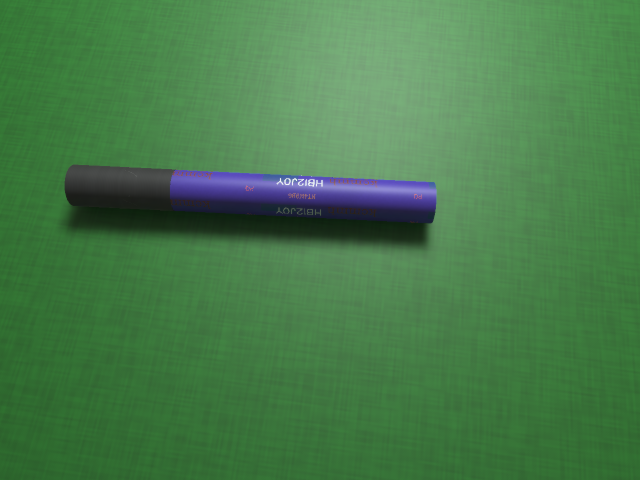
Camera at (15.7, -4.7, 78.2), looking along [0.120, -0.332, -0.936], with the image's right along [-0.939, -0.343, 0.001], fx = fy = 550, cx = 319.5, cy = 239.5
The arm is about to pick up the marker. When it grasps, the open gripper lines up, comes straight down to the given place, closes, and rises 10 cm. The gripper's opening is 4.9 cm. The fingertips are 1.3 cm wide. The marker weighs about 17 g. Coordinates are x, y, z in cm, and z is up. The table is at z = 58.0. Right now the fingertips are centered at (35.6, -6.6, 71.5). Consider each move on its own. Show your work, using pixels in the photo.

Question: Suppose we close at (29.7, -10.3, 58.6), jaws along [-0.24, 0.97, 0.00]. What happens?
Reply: Open fingertips: (18, 233) and (53, 123)
Their height above the table: 0.6 cm
Way in: clear.
Between the pads: nothing. They close 1.0 cm to the side of it.
Answer: The fingers miss it, and close on air.

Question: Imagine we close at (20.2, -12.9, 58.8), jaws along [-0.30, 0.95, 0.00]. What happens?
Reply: Open fingertips: (276, 253) and (285, 140)
Their height above the table: 0.8 cm
Way in: clear.
The fingers overlap it by 0.8 cm from their tips.
Width at the pads: 1.5 cm
Once gripped, the pads press on it about 5° from head-on.
Weight: about 17 g
Center of mass: (251, 193), 1.1 cm horizontally from the middle of where it's gripped
The pads can hold that.
Answer: It's held firmly, and lifts cleanly.

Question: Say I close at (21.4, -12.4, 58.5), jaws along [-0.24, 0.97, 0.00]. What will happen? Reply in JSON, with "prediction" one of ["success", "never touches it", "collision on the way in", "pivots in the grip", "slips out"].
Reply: Open fingertips: (241, 256) and (259, 144)
Their height above the table: 0.5 cm
Way in: clear.
The fingers overlap it by 1.1 cm from their tips.
Width at the pads: 1.6 cm
Once gripped, the pads press on it head-on.
Weight: about 17 g
Center of mass: (251, 193), 0.1 cm horizontally from the middle of where it's gripped
The pads can hold that.
Answer: {"prediction": "success"}
